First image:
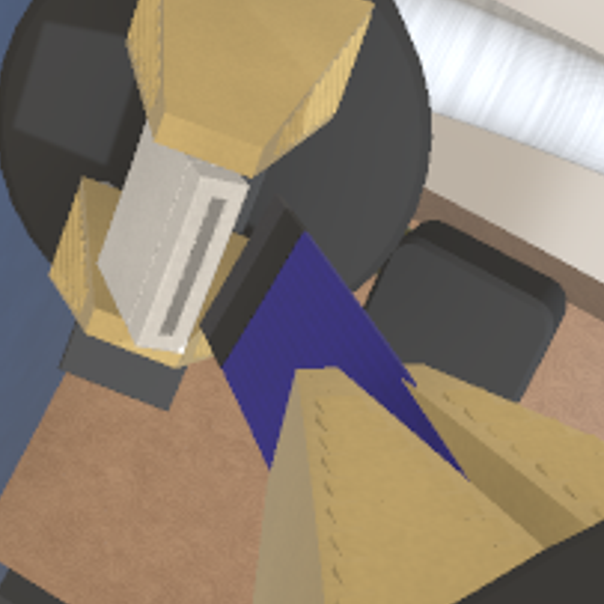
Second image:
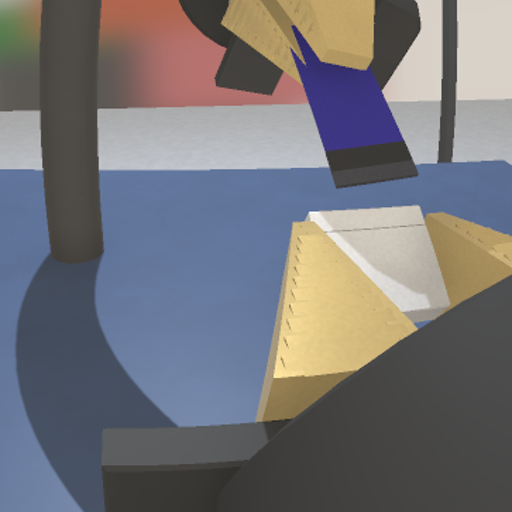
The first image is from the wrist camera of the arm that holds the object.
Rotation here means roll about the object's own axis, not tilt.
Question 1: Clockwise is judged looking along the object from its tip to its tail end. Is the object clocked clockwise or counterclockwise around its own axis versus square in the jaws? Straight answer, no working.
counterclockwise
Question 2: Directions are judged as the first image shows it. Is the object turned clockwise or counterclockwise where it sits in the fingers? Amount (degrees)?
clockwise, 21 deg
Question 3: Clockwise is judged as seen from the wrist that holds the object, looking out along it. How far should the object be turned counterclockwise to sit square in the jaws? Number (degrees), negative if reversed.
21
